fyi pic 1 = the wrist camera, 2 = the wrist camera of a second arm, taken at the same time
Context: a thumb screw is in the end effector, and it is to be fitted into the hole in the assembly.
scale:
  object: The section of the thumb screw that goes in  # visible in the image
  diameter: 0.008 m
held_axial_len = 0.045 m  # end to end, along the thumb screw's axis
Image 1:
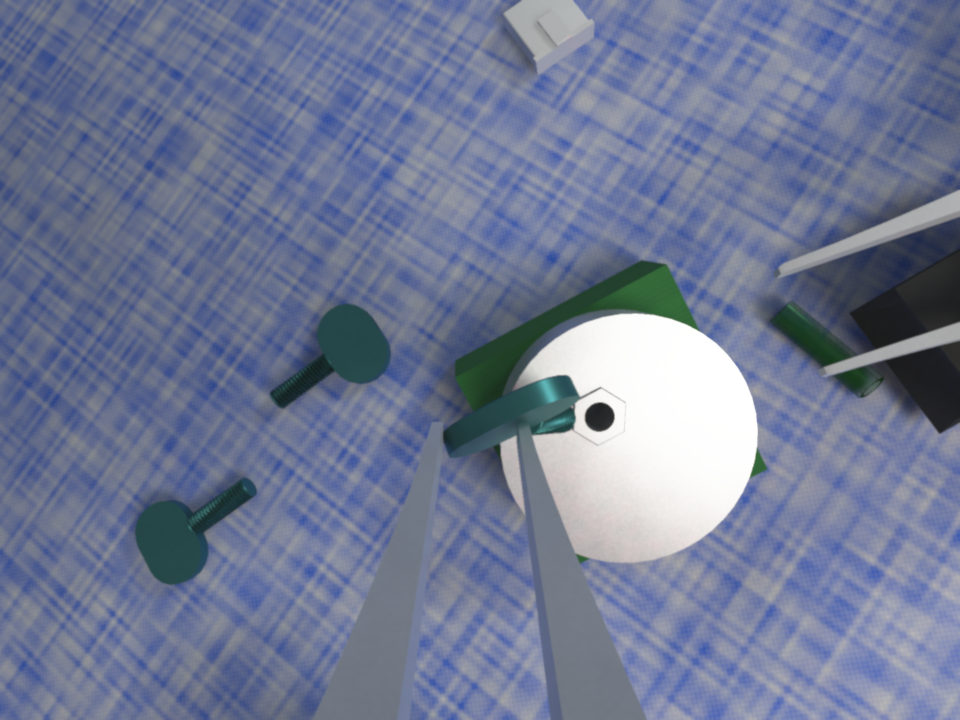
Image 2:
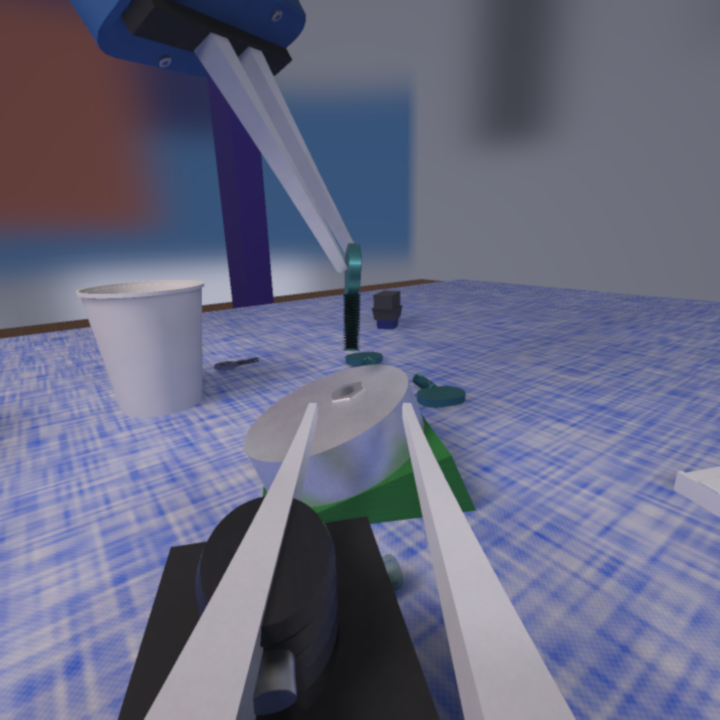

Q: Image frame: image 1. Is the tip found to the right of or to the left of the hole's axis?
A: Left
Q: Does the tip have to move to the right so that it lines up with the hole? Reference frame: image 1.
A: Yes
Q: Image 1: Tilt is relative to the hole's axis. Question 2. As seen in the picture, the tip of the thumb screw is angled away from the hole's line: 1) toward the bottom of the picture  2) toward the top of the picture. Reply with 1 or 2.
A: 1
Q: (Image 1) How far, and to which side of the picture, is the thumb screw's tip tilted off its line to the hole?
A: 25° to the right
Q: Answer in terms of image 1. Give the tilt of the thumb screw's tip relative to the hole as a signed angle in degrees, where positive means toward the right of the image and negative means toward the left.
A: +25°
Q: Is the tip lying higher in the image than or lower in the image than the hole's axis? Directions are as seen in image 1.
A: Higher
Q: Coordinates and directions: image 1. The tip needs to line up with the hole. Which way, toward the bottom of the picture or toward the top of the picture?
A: Down
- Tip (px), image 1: (561, 417)
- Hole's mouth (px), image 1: (599, 417)
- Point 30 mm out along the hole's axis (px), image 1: (624, 448)
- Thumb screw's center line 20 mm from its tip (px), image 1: (534, 417)
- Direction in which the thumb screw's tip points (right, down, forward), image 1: [0.43, 0.09, 0.90]
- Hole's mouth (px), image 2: (346, 390)
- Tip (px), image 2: (351, 350)
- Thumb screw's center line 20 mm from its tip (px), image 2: (351, 304)
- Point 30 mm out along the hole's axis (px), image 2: (319, 326)
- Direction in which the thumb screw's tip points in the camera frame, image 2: [-0.01, 1.00, 0.00]
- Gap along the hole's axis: 12.7 mm
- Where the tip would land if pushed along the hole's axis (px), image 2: (361, 376)
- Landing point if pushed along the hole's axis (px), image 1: (555, 406)
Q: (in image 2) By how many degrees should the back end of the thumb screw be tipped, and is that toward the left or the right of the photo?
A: 23°, toward the left.
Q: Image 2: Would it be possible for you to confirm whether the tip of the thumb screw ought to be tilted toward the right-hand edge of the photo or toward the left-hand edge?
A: It ought to be tilted toward the right-hand edge.
